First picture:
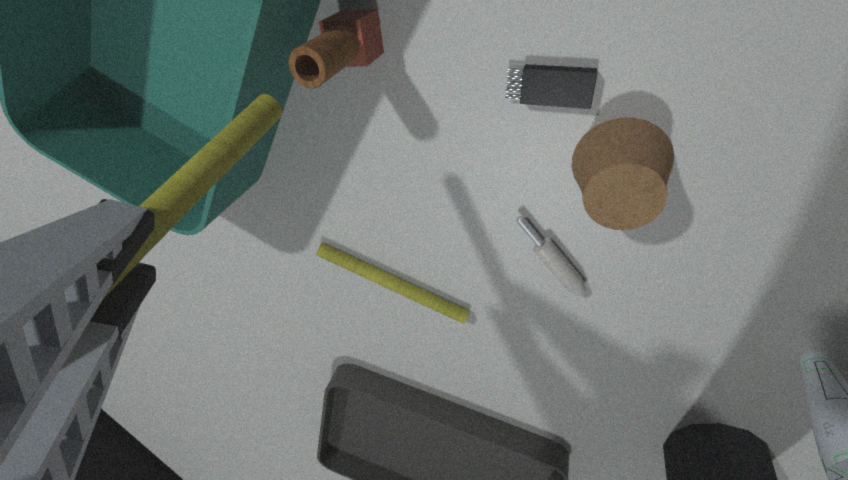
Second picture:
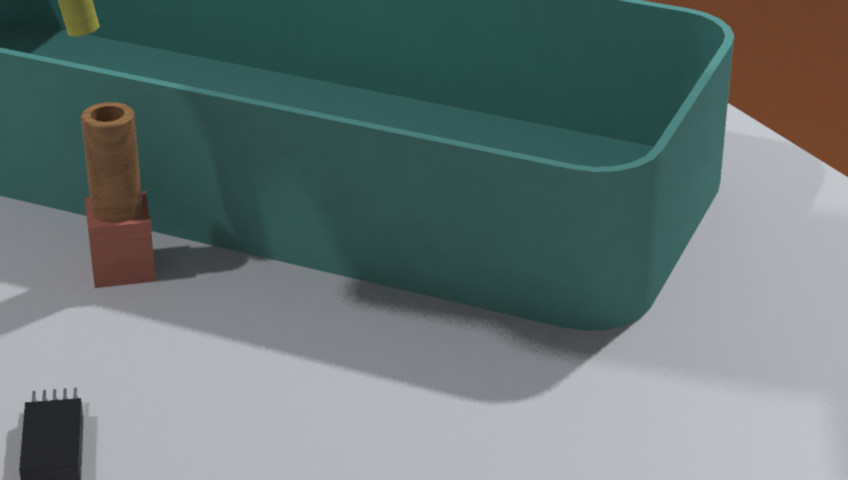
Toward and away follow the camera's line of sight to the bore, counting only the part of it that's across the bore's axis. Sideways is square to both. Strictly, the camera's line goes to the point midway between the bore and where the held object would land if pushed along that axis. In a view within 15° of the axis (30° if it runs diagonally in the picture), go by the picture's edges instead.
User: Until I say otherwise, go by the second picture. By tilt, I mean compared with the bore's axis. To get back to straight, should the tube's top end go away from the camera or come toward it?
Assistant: Toward

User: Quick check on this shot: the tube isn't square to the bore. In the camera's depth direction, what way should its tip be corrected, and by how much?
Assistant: Away from the camera, 4°

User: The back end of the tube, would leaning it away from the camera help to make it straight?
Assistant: No

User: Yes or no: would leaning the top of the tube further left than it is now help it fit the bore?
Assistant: no

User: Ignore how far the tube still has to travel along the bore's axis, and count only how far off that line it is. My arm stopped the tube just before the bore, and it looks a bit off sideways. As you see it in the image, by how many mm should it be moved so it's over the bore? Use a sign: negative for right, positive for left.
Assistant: -4 mm

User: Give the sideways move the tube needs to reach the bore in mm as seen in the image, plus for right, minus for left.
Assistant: +4 mm
